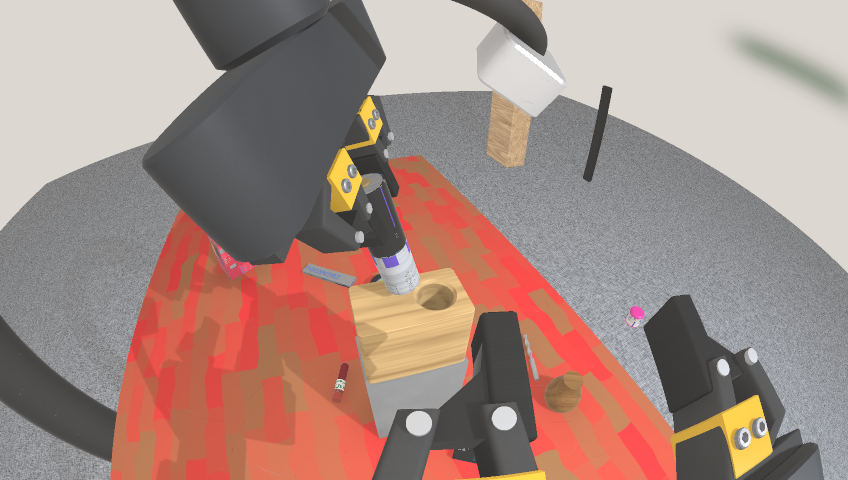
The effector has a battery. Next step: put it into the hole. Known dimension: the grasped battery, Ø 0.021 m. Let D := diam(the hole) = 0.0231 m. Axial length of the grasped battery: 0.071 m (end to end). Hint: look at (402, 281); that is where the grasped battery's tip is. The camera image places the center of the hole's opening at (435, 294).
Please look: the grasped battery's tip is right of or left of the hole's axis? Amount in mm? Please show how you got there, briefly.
Tip at (402, 281), hole at (435, 294)
Gap along the axis ≈ 9.4 mm
Pushed straight in, it lands at (403, 292)
Its miss has a component of 32.1 px left
Scale that way ≈ 1.62 px/mm
Offset = 32.1 / 1.62 = 19.8 mm
Final answer: 19.8 mm left
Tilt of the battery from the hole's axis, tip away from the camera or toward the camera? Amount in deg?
6 degrees away
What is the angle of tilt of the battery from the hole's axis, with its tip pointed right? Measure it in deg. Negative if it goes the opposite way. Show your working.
Tip at (402, 281)
50 mm back along its center line: (376, 217)
If it were straight, that would be at (401, 209)
The difference has a component of 24.3 px left
At about 1.98 px/mm, that's 24.3 / 1.98 = 12.3 mm
Its rear end leans asin(12.3 / 50) = 14° that way, so its tip points right
Final answer: 14
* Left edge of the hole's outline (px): (416, 293)
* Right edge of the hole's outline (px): (453, 294)
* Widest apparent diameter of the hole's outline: 37 px
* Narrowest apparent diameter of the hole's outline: 27 px
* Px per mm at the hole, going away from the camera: 1.2
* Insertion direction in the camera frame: [-0.01, 0.80, 0.60]
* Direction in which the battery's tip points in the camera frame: [0.24, 0.72, 0.65]
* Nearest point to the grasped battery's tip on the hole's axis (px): (435, 283)
